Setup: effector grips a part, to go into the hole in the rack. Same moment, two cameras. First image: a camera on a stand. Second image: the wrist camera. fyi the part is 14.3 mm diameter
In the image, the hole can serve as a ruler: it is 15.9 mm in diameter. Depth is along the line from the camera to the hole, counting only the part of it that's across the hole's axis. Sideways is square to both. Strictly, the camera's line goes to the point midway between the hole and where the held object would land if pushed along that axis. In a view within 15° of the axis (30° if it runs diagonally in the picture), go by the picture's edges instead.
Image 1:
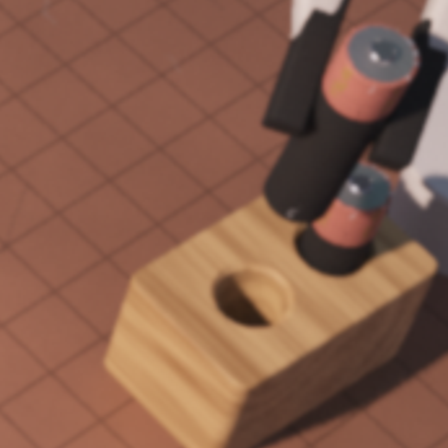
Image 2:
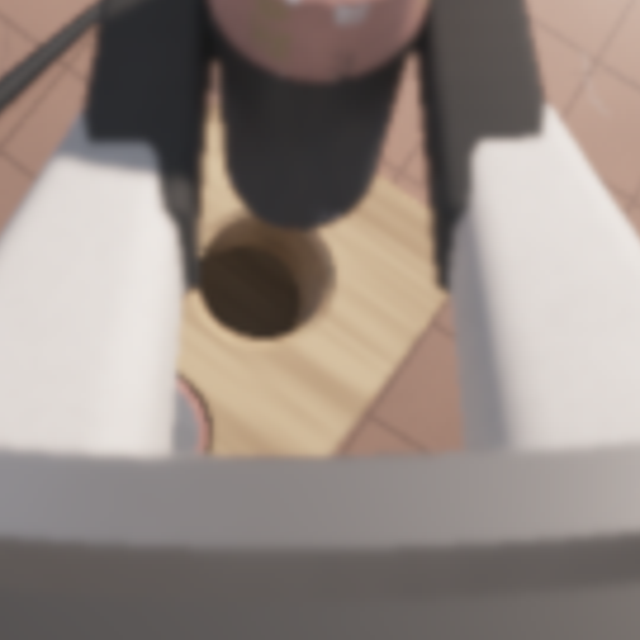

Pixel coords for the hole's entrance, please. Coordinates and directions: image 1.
(252, 295)
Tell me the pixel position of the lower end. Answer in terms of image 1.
(297, 195)
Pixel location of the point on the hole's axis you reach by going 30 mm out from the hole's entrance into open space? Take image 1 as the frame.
(286, 209)
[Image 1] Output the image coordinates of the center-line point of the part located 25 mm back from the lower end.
(337, 127)
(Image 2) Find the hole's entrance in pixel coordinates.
(262, 277)
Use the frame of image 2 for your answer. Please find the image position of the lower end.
(300, 157)
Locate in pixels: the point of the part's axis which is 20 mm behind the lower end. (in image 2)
(308, 79)
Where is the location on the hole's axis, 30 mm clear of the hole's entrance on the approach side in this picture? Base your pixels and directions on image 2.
(288, 242)
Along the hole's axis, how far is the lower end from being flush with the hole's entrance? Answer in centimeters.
4.2 cm
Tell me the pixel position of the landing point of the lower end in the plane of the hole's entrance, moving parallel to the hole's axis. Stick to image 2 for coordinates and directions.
(261, 227)
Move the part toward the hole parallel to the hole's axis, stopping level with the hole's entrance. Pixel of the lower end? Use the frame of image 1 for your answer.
(248, 317)
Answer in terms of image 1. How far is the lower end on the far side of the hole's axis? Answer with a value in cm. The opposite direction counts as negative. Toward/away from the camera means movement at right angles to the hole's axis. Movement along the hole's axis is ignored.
-0.6
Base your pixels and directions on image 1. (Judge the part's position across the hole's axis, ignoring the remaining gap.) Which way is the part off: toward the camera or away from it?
Toward the camera, 6 mm.
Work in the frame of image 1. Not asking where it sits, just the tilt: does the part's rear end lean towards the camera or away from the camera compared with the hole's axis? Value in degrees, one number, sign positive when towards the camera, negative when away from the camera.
5
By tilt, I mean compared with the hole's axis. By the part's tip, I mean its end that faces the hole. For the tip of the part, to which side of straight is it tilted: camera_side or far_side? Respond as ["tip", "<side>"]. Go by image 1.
["tip", "far_side"]
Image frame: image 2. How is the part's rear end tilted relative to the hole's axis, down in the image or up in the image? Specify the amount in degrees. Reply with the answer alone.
6 degrees up
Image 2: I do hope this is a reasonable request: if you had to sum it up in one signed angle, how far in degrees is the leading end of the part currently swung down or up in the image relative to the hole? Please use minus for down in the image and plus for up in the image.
-6°
